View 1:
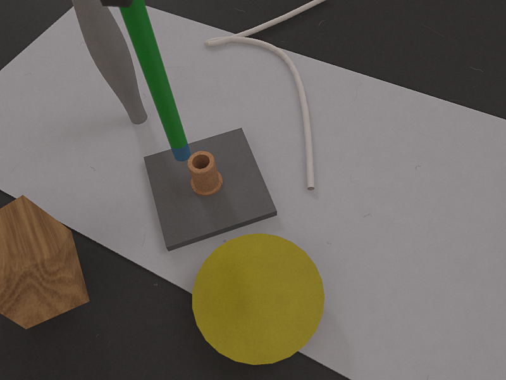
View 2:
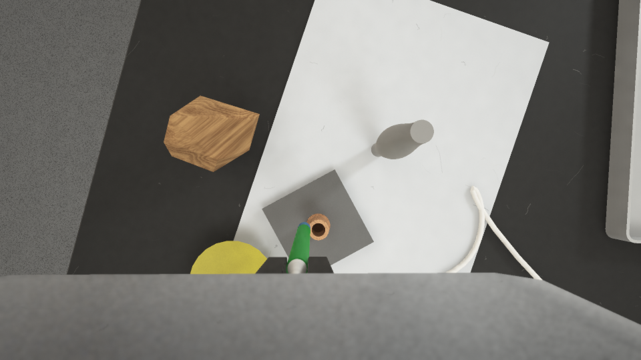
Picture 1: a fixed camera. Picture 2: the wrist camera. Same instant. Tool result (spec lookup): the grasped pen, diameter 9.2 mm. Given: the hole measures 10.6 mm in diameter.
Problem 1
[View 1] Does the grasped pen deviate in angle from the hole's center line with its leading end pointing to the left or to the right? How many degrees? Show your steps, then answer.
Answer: Leading end at (182, 155)
50 mm back along its center line: (160, 89)
If it were straight, that would be at (160, 90)
The difference has a component of 0.3 px to the right
At about 2.27 px/mm, that's 0.3 / 2.27 = 0.1 mm
Its tail end leans asin(0.1 / 50) = 0° that way
=> 0 degrees

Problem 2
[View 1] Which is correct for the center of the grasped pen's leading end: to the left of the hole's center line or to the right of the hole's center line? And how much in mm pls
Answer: Left, 8.8 mm

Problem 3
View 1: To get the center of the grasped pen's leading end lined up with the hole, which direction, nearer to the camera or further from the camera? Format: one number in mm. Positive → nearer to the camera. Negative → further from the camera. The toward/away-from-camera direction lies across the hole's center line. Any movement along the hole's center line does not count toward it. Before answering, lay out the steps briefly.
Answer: Leading end at (182, 155), hole at (200, 161)
Gap along the axis ≈ 19.8 mm
Pushed straight in, it lands at (189, 175)
Its miss has a component of 9.9 px nearer to the camera
Scale that way ≈ 1.38 px/mm
Offset = 9.9 / 1.38 = 7.2 mm
=> -7.2
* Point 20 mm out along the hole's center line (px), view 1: (195, 141)
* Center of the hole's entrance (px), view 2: (318, 229)
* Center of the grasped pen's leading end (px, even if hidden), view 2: (304, 228)
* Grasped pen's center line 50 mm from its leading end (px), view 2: (301, 241)
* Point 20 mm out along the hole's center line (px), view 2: (318, 234)
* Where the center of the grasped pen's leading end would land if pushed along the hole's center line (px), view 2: (305, 224)
